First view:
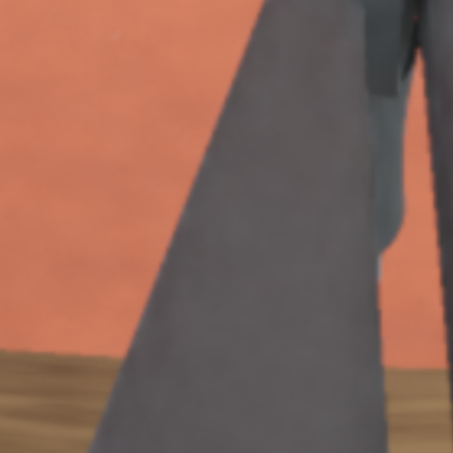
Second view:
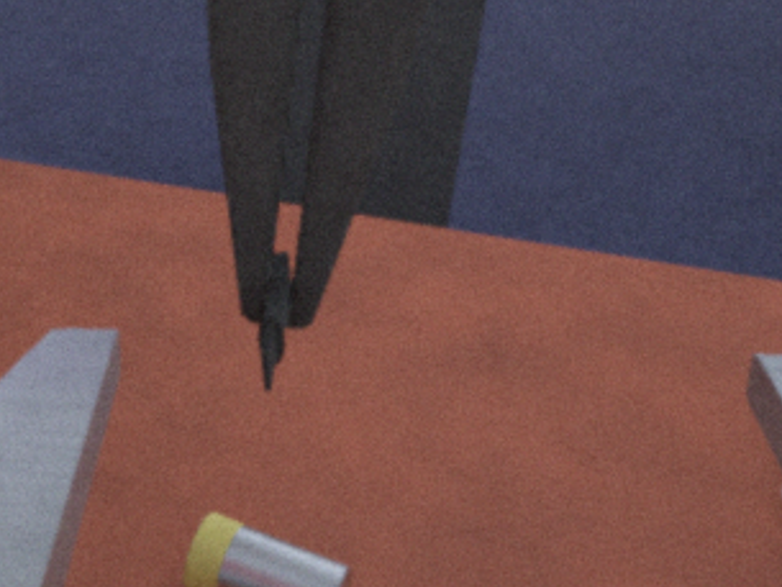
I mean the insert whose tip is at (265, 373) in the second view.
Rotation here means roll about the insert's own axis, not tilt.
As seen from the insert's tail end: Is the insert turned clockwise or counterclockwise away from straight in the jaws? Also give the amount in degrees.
12 deg clockwise
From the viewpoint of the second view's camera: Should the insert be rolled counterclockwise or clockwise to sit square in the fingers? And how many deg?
12 deg clockwise
